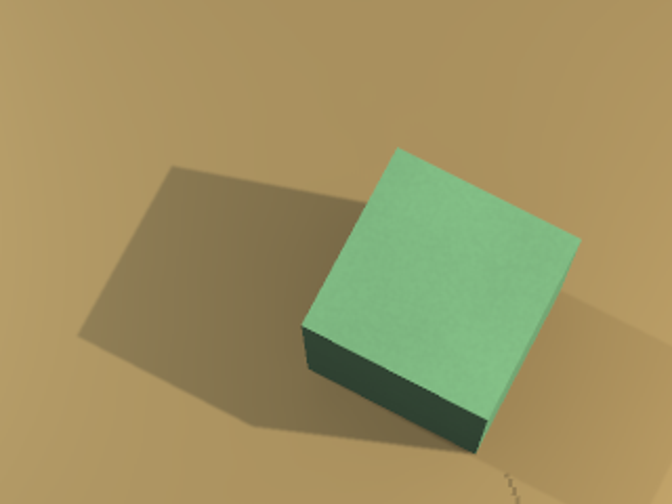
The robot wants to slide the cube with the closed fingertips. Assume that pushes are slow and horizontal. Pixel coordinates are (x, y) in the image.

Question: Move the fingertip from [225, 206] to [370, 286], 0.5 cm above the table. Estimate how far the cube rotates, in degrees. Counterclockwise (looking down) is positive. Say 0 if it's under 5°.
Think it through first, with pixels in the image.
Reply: In the image, it goes mostly right.
The center of mass is at [438, 307]. Projected to the push's height, it's at [435, 322].
The push's line passes through the center of mass.
Pushing right, through the center of mass, slides it with almost no turn.
Answer: 0
